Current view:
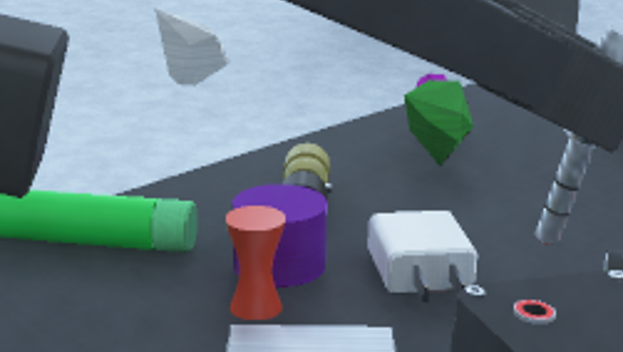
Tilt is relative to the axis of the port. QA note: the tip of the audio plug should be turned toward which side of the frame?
Right
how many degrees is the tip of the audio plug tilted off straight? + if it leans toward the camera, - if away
-4°
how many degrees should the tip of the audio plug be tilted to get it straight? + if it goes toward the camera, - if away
+4°
